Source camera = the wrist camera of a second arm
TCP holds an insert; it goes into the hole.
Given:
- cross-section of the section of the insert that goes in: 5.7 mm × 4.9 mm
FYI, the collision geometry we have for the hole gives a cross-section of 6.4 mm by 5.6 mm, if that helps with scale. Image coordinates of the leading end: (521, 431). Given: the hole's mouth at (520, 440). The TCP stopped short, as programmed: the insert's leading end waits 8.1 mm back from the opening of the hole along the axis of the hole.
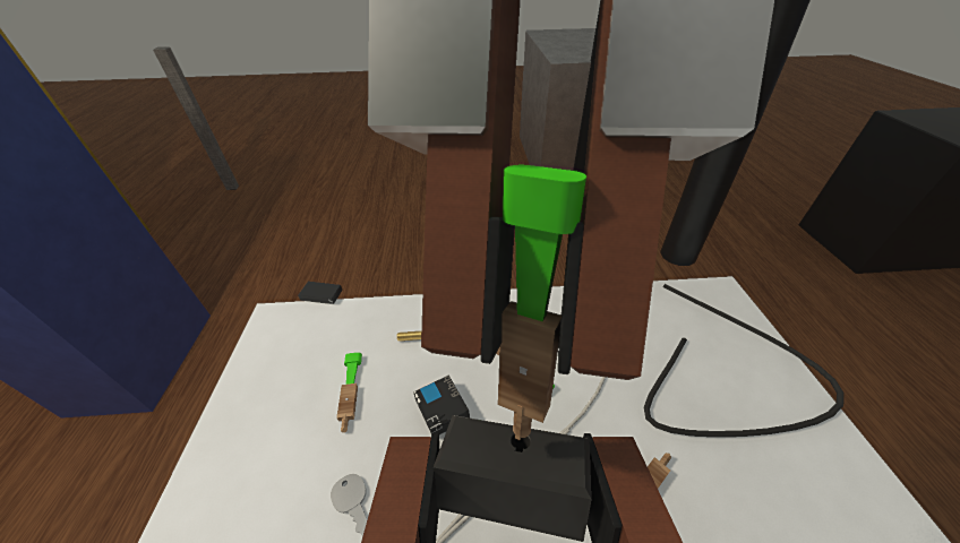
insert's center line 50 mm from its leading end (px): (535, 275)
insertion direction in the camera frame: [0.01, 0.90, 0.44]
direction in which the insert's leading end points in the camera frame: [0.00, 0.86, 0.51]
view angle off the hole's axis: 39.7 degrees
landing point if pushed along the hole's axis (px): (520, 451)
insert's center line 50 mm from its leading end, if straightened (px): (529, 268)

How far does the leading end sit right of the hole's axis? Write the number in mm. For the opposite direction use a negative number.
0.1

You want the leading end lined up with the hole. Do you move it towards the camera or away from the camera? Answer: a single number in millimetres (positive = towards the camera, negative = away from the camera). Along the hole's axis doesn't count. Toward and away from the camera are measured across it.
-3.5

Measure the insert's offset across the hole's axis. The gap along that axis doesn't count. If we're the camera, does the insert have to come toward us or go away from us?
away from us

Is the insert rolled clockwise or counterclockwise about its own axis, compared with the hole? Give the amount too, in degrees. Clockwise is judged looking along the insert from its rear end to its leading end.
clockwise, 14.1 degrees

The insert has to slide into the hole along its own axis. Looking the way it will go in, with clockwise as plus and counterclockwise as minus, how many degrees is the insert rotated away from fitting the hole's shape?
+14.1°

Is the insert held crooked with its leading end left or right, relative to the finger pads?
left

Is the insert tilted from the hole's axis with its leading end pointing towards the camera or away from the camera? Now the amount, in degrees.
away, 3.8 degrees

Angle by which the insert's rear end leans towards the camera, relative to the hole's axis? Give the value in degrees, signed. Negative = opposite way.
3.8

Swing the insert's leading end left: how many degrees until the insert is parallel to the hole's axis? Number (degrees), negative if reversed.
-1.4
